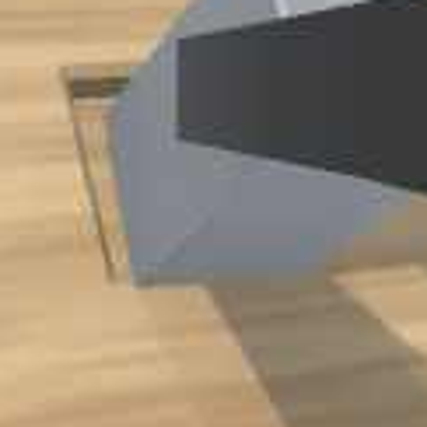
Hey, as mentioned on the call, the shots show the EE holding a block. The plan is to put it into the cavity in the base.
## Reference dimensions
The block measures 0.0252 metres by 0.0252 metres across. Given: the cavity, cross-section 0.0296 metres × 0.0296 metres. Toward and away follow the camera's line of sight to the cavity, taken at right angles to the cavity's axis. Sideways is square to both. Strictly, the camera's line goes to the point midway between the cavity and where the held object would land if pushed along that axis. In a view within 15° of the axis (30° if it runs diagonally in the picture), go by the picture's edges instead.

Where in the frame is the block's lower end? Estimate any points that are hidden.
(199,198)
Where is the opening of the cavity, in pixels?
(189,161)
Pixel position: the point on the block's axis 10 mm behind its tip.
(229,169)
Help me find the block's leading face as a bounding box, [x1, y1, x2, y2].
[106, 120, 294, 284]
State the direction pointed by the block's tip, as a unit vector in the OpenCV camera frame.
[-0.32, 0.46, 0.83]
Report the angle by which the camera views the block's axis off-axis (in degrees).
33 degrees
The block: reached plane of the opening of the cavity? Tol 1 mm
Yes
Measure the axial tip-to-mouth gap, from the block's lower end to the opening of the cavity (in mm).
0.2 mm
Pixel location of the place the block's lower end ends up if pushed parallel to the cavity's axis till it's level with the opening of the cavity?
(199,198)
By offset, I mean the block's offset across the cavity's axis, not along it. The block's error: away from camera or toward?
Toward the camera.
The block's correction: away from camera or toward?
Away from the camera.
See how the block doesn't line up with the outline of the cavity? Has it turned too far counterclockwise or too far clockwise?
clockwise
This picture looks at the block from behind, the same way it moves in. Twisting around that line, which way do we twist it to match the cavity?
Counterclockwise.
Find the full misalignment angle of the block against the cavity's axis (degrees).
0 degrees
